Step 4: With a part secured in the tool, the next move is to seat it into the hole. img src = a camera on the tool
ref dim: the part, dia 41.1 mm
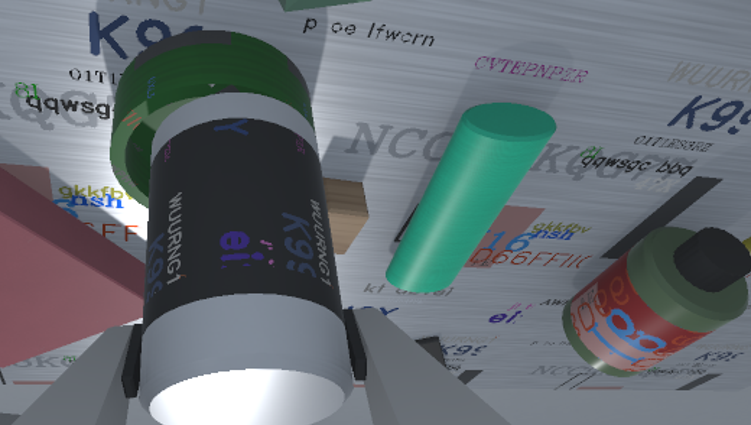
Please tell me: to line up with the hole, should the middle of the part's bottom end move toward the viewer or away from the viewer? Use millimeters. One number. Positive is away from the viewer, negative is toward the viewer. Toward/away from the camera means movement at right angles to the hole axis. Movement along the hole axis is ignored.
7.8
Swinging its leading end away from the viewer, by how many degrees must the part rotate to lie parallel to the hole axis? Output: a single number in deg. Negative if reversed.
0
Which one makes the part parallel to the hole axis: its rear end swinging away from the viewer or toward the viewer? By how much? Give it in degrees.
0°
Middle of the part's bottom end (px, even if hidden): (235, 150)
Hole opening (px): (215, 164)
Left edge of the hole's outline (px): (125, 166)
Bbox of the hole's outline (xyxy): [125, 96, 303, 217]
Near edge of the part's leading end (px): (234, 93)
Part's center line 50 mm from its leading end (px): (244, 330)
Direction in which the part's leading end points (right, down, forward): [-0.07, -0.84, 0.54]
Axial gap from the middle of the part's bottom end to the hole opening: 2.5 mm
